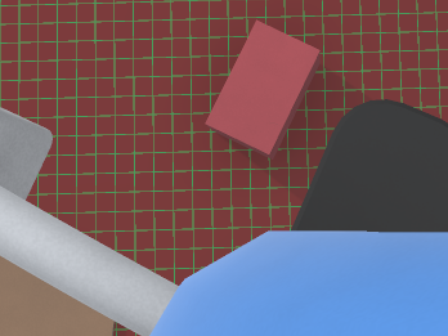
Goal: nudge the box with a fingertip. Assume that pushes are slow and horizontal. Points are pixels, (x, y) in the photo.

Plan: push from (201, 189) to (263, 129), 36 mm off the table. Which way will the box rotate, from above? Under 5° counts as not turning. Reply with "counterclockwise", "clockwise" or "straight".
counterclockwise
